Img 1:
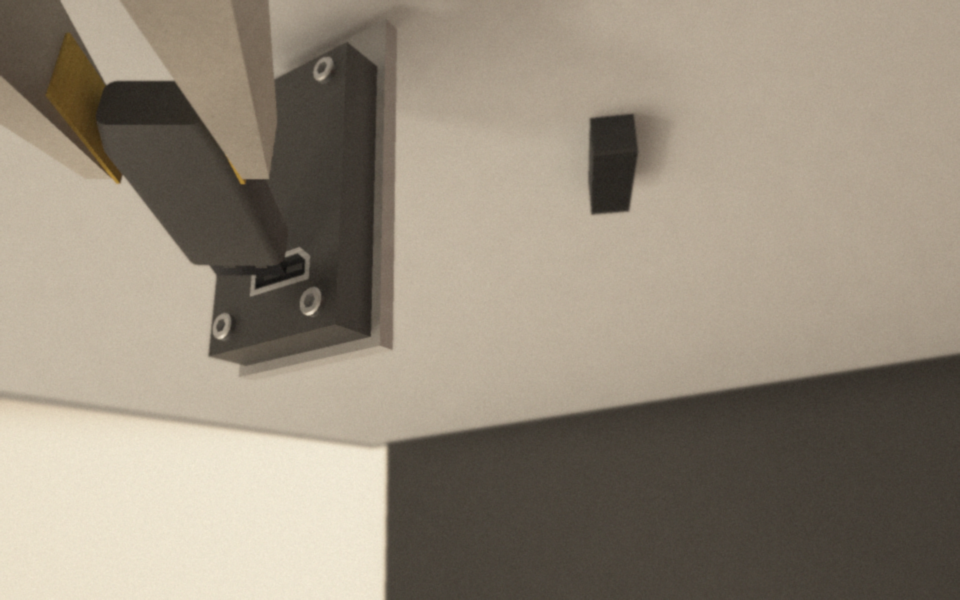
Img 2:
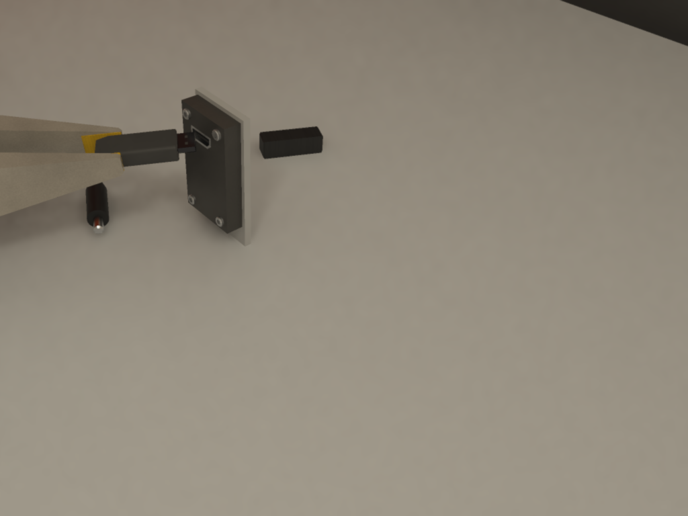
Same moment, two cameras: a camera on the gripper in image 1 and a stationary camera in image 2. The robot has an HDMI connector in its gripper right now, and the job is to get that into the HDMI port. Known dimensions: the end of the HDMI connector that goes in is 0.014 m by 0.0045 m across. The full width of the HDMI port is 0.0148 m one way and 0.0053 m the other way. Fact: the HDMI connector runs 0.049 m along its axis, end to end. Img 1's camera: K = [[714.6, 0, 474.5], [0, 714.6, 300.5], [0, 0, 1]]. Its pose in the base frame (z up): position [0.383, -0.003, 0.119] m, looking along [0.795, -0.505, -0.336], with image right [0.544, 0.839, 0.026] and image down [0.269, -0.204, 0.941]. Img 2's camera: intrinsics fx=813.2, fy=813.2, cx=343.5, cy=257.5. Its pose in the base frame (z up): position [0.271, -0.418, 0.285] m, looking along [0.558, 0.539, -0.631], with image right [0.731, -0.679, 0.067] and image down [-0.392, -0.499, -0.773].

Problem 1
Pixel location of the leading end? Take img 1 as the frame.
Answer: x=253, y=266

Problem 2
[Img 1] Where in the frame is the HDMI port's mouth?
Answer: x=279, y=270

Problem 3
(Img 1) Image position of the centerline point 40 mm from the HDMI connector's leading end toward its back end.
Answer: x=178, y=144

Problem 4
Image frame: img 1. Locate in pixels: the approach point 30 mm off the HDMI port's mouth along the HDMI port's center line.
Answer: x=147, y=218

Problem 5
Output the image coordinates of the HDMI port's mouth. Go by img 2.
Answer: x=201, y=138

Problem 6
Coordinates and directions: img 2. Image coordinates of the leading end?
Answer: x=195, y=142

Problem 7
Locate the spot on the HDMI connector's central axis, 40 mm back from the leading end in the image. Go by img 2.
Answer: x=115, y=151

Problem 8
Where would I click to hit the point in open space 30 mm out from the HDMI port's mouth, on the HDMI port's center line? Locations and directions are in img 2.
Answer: x=150, y=156

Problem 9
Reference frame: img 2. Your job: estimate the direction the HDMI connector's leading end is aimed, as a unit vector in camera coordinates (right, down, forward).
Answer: [0.99, -0.12, 0.12]

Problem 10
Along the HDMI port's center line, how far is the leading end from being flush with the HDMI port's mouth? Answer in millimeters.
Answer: 5.0 mm

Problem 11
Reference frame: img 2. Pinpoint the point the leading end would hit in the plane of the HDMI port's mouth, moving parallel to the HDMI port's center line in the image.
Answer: x=203, y=139

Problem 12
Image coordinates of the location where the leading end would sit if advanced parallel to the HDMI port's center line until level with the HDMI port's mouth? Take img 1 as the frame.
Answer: x=272, y=273

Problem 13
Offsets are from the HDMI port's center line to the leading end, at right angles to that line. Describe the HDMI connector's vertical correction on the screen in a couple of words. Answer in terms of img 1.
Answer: Move it up

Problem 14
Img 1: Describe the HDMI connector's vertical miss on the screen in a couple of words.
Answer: Too far down

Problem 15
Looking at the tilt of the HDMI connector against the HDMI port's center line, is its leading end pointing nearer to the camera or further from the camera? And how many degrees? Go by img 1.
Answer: further, 28°

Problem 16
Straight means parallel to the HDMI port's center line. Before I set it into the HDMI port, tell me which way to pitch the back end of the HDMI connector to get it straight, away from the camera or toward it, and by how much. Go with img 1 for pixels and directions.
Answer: Away from the camera by 28°

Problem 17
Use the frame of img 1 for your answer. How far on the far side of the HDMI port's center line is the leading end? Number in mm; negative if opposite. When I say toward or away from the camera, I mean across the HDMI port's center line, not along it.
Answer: +1.9

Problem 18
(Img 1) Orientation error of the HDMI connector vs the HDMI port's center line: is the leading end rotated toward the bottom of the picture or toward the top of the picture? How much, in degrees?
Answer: down, 19°

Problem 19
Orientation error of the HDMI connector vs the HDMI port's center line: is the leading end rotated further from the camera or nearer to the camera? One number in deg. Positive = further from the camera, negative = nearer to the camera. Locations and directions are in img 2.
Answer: -31

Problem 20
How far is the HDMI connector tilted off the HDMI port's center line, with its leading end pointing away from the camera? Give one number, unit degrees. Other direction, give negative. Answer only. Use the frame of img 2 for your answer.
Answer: -31
